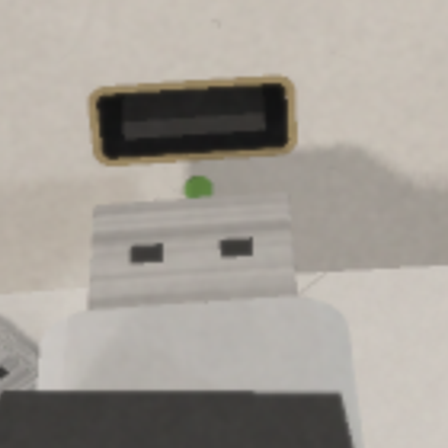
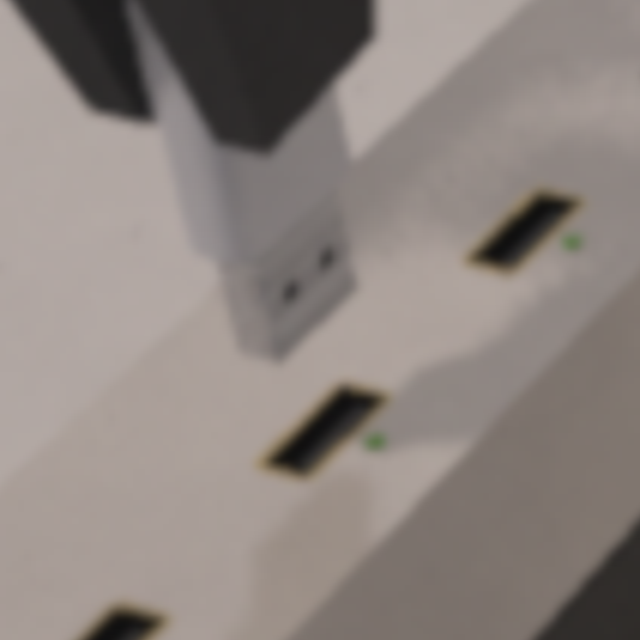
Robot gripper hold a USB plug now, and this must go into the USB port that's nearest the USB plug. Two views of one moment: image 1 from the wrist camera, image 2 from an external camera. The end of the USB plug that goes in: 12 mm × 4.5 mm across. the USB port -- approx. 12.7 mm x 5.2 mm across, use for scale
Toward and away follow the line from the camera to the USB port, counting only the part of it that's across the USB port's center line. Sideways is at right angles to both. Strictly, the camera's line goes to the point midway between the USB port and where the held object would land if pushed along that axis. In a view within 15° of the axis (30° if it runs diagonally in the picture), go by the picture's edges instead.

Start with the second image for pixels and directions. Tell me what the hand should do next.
It's lined up and straight, so push it straight in.
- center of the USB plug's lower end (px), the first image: [193, 225]
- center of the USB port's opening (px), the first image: [193, 121]
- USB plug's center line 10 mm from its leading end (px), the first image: [194, 326]
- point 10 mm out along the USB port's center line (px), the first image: [193, 205]
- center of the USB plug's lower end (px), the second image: [299, 322]
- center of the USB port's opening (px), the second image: [324, 430]
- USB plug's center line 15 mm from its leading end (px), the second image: [266, 179]
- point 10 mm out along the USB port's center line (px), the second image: [303, 340]
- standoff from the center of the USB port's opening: 12.1 mm
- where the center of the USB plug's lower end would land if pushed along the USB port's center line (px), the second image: [325, 431]
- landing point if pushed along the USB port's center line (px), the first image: [192, 122]
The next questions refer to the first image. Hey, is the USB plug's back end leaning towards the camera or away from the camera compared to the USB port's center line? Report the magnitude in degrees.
0°
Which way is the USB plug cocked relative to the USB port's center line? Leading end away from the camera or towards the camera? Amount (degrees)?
0°
